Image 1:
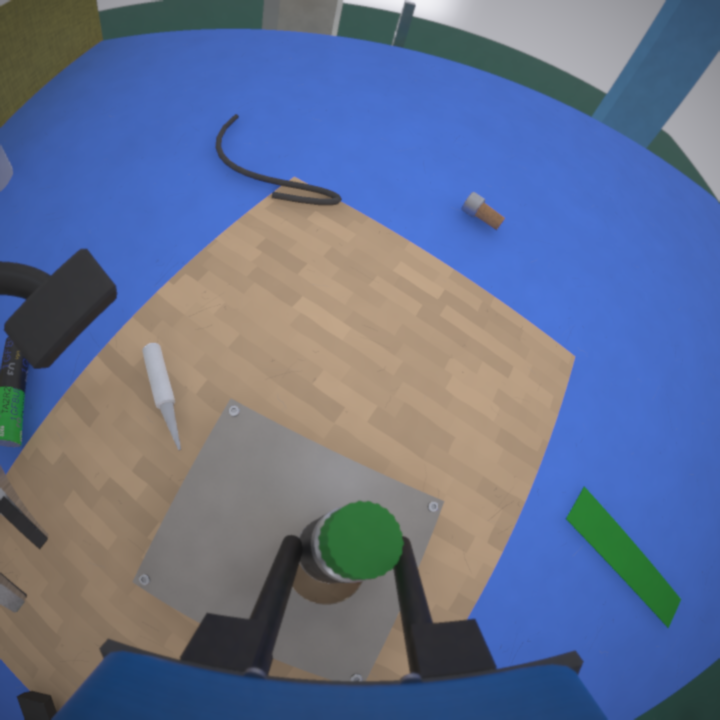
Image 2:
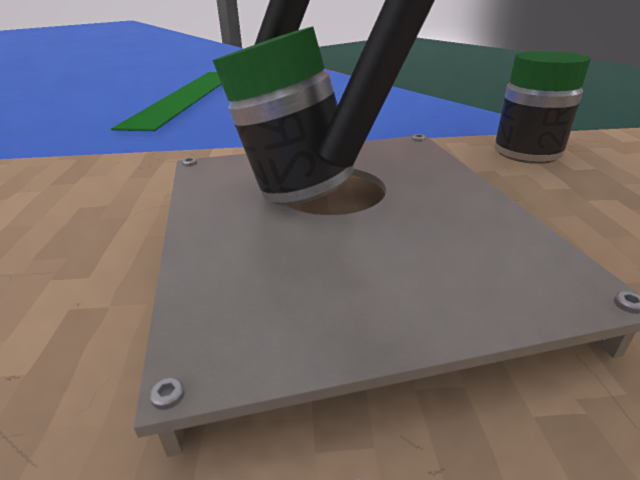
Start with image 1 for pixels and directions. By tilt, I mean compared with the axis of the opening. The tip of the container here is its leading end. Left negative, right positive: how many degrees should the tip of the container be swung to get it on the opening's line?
12°

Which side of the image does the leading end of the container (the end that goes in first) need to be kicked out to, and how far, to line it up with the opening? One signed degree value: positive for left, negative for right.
-12°

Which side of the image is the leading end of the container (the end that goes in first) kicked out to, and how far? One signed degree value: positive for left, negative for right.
12°

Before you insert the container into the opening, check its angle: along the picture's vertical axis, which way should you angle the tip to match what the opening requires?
Up

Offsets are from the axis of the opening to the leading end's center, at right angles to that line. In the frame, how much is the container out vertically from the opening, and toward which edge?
9.4 mm, toward the top edge
